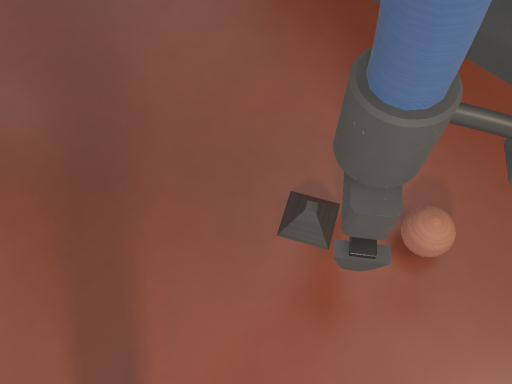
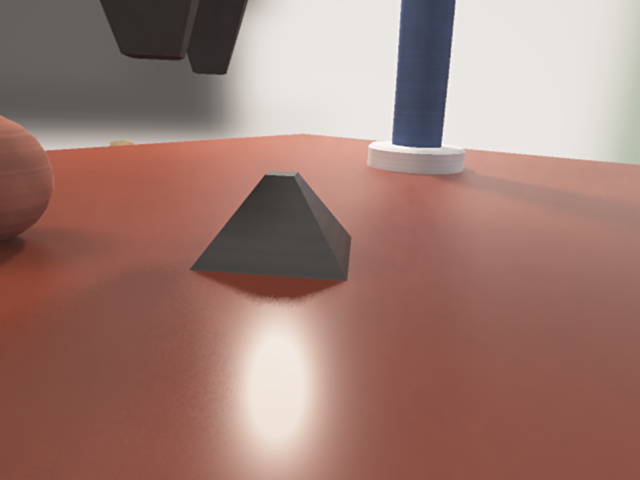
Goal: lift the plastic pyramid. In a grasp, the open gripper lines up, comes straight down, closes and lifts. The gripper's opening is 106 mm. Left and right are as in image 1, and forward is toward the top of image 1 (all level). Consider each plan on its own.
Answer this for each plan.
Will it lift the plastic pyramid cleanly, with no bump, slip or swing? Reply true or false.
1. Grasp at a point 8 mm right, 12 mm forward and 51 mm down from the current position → false
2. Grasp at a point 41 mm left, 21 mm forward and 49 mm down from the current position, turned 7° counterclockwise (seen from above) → false
